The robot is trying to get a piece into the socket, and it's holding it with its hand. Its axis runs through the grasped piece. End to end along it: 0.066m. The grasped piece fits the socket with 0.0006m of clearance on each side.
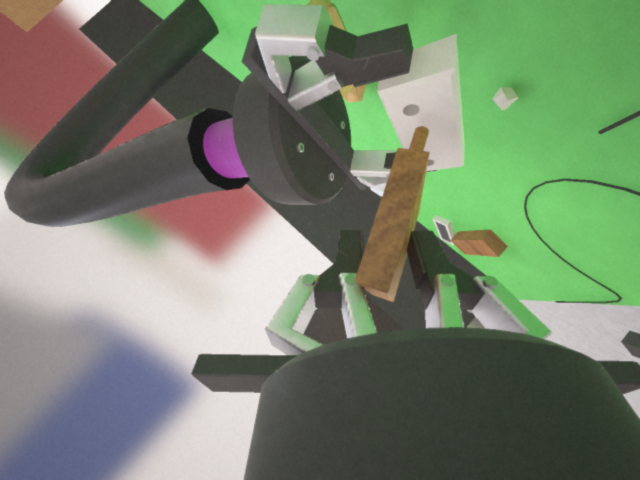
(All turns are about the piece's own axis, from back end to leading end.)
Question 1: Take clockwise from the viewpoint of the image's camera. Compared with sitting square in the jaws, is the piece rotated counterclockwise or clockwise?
counterclockwise

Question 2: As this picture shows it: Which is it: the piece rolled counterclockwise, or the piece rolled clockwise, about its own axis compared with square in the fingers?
counterclockwise
